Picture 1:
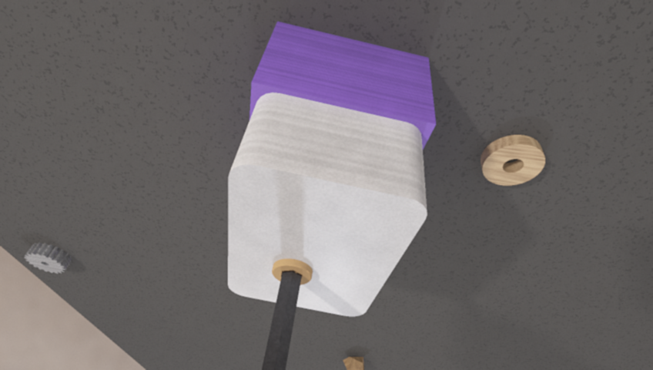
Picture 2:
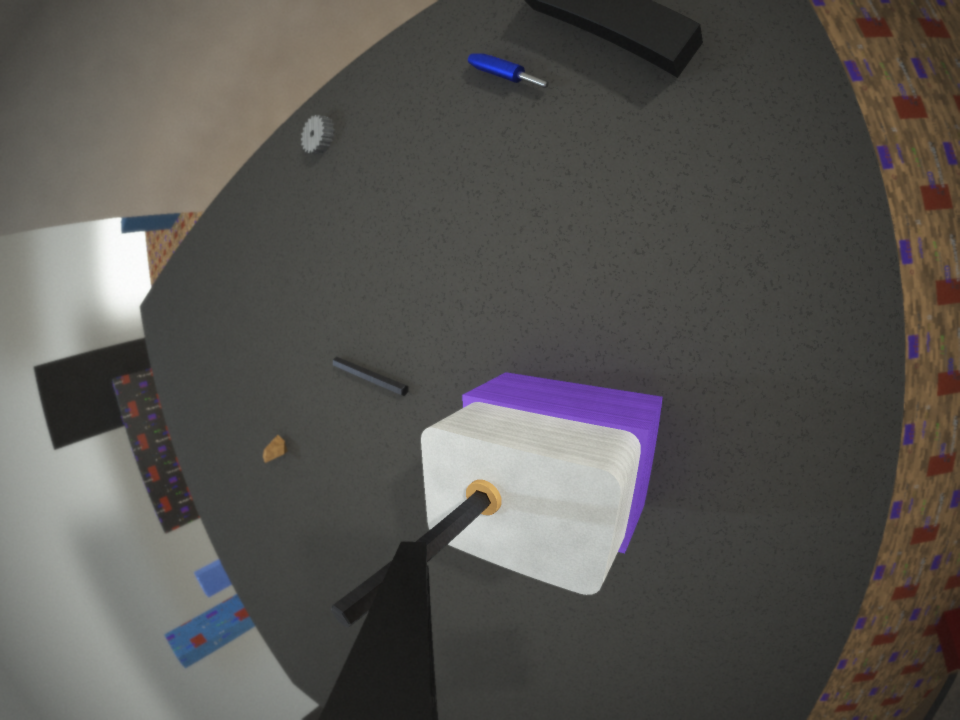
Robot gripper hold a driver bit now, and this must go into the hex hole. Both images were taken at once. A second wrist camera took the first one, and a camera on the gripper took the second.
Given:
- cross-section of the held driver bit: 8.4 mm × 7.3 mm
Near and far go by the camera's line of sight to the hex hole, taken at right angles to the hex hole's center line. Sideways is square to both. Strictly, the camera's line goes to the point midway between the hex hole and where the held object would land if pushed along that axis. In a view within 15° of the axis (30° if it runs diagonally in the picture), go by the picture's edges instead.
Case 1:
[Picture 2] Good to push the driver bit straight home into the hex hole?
Yes. It's lined up and straight, so slide it straight in.
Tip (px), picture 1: (291, 275)
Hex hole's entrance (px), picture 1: (291, 275)
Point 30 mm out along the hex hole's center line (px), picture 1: (275, 359)
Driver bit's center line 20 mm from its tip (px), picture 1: (281, 329)
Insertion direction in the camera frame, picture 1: [0.11, -0.74, 0.66]
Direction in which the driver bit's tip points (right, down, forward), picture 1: [0.11, -0.74, 0.66]
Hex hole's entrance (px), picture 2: (481, 499)
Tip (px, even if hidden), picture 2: (481, 499)
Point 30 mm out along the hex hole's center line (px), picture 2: (434, 541)
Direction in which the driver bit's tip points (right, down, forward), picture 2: [0.55, -0.23, 0.80]
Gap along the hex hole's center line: 0.2 mm
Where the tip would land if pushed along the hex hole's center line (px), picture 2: (481, 499)
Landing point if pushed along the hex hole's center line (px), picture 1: (291, 275)
